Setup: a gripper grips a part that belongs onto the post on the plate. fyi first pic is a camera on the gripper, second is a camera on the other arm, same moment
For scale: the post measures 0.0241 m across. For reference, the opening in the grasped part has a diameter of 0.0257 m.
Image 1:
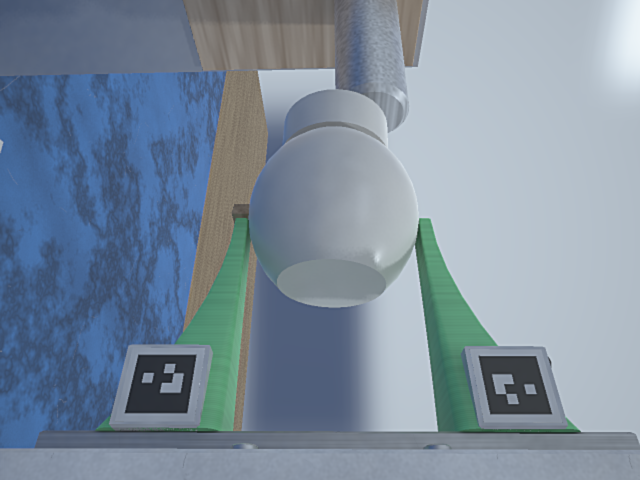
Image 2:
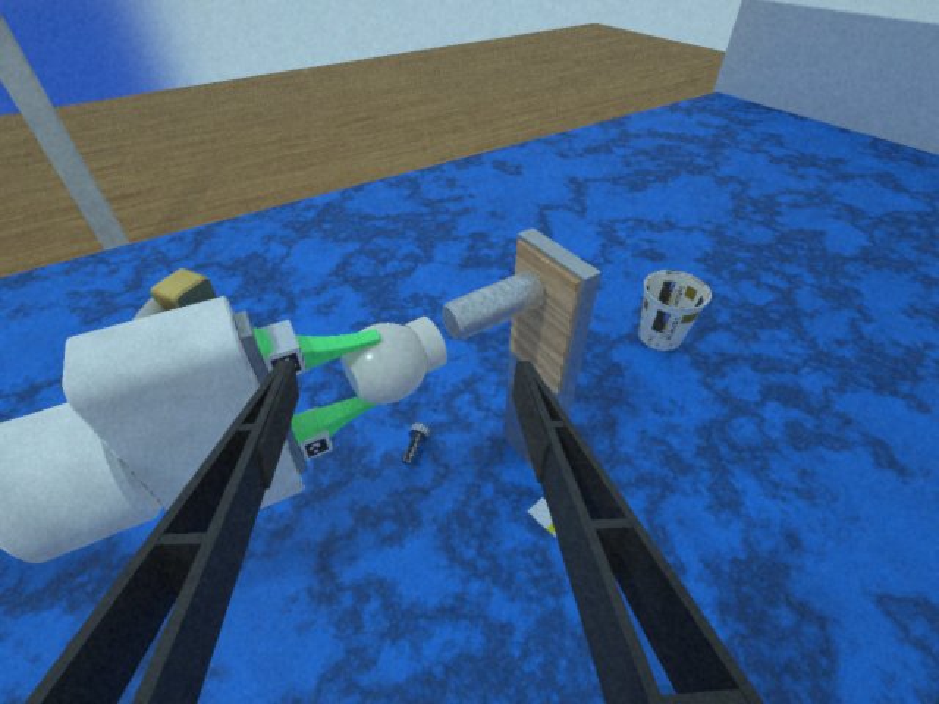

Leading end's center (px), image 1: (335, 128)
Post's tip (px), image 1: (372, 115)
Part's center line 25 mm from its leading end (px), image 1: (333, 193)
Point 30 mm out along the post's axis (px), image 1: (377, 188)
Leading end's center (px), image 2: (434, 340)
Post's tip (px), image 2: (450, 323)
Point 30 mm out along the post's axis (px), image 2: (405, 342)
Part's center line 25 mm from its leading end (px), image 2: (397, 357)
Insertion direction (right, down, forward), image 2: [0.84, -0.39, 0.38]
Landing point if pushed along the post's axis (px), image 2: (447, 334)
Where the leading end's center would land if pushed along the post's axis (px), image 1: (335, 106)

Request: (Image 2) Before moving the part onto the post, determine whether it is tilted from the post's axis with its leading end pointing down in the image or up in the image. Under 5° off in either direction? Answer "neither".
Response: neither

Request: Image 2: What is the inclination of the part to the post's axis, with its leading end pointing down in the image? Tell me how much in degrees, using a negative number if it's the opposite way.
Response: -1

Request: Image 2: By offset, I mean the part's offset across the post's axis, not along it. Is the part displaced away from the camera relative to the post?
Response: Yes

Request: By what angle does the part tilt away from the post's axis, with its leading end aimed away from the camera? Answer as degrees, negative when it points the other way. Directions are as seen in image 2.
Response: -1

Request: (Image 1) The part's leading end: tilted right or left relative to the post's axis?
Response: Right

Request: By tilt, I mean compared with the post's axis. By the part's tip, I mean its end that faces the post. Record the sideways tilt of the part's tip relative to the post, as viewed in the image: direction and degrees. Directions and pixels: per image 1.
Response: Right, 2°
